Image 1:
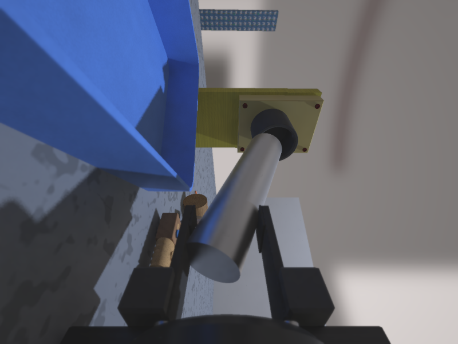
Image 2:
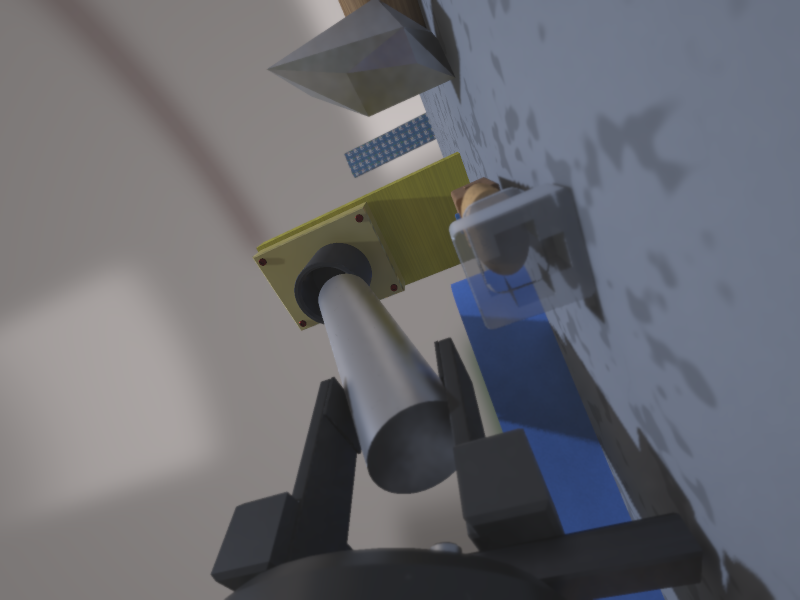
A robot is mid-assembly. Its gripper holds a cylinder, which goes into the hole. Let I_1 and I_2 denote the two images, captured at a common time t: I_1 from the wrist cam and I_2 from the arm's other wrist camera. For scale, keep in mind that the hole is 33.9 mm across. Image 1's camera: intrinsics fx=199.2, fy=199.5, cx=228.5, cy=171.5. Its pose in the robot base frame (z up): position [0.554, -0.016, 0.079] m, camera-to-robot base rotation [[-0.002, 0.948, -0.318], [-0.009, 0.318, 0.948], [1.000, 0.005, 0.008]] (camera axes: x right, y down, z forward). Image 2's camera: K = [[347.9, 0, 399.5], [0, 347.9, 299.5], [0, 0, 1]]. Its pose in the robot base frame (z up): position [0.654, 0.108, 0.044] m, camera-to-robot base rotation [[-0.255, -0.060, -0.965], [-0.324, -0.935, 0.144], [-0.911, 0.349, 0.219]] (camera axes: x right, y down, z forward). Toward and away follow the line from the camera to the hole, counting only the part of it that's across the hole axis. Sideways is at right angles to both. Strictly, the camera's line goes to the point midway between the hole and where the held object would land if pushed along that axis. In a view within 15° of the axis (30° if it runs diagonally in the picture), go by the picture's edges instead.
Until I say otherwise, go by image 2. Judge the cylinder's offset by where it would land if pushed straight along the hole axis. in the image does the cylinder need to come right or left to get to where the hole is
left
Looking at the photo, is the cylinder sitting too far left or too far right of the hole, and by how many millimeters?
Too far right, 8.9 mm
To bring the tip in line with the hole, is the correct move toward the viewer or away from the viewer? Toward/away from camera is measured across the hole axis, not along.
away
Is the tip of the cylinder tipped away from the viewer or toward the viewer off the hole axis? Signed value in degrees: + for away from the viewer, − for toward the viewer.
15
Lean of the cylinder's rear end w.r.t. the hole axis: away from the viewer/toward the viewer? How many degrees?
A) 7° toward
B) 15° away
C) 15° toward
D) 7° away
C
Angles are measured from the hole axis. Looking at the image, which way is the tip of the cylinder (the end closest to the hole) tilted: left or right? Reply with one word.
left
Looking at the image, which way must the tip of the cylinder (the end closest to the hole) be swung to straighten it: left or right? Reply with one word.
right
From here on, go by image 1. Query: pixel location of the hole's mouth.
(275, 144)
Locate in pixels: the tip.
(265, 148)
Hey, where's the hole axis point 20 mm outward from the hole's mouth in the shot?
(280, 156)
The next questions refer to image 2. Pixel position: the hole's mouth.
(329, 295)
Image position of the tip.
(345, 299)
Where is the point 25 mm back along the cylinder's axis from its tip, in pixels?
(354, 316)
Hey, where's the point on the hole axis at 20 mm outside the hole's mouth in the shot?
(321, 311)
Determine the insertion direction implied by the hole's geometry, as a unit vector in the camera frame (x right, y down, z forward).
[0.04, -0.45, 0.89]
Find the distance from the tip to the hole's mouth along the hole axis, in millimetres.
10.4
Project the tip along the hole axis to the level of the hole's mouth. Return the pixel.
(348, 291)
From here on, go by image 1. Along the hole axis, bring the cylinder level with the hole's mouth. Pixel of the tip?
(263, 142)
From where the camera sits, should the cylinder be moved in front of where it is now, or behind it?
behind
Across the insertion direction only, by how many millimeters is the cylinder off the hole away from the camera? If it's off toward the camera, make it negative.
-6.3 mm
